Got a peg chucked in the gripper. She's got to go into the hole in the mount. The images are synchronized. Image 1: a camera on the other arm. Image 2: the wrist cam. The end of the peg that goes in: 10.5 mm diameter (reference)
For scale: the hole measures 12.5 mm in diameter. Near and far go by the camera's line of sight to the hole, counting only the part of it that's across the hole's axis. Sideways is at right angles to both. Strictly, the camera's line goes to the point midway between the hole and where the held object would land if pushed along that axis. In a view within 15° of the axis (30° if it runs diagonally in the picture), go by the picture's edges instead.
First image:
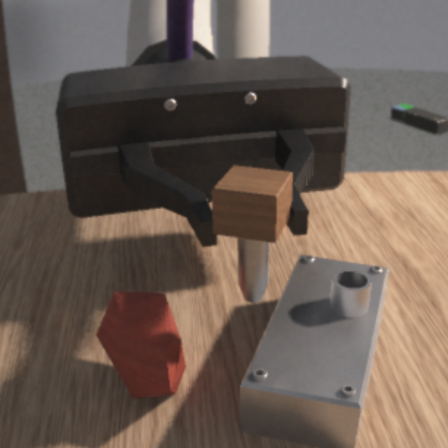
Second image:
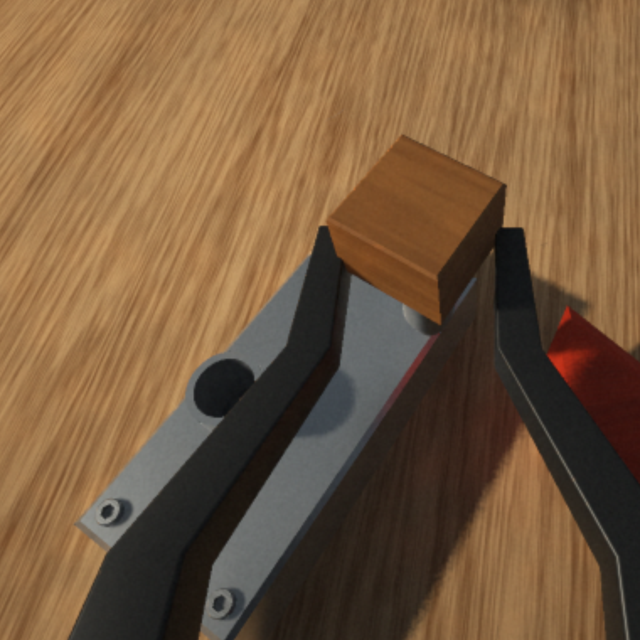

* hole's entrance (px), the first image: (351, 279)
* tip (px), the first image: (253, 297)
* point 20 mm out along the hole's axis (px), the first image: (356, 234)
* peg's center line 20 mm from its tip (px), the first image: (253, 247)
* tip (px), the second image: (430, 320)
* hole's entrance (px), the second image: (224, 387)
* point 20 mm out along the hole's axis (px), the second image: (191, 350)
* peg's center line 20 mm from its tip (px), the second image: (425, 275)
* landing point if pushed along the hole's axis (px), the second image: (431, 334)
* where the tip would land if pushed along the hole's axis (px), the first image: (253, 313)

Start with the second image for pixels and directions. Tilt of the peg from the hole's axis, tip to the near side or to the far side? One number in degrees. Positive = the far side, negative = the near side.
0.1

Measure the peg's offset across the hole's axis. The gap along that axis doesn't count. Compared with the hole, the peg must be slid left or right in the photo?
Left

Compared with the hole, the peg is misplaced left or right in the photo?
Right
